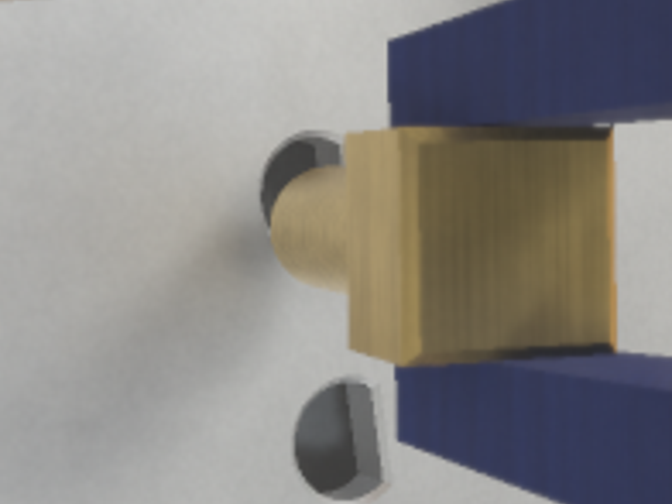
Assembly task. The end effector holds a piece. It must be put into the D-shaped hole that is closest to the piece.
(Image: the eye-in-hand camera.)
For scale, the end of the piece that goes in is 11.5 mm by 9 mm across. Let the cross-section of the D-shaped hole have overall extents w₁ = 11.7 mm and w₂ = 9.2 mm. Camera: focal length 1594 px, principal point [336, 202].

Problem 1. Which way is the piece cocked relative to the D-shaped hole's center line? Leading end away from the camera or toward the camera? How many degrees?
Away, 11 degrees
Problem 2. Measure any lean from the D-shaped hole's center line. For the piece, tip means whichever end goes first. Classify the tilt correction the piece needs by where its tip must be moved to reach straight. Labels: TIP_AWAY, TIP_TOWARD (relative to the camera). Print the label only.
TIP_TOWARD
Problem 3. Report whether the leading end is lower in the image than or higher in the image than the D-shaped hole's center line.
Lower
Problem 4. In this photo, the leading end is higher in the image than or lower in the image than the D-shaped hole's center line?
Lower
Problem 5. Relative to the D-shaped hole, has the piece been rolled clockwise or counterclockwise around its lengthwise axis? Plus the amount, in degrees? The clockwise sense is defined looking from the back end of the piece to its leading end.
Clockwise, 7 degrees
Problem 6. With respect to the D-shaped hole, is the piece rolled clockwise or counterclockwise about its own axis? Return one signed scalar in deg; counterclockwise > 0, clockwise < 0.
-7
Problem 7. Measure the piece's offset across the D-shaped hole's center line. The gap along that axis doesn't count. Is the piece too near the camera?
Yes
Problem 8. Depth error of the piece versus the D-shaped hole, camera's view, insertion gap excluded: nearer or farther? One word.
nearer
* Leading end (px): [328, 227]
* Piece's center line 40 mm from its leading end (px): [498, 242]
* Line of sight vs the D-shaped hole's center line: 28 degrees
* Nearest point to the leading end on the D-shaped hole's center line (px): [344, 195]
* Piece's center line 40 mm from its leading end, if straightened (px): [590, 228]
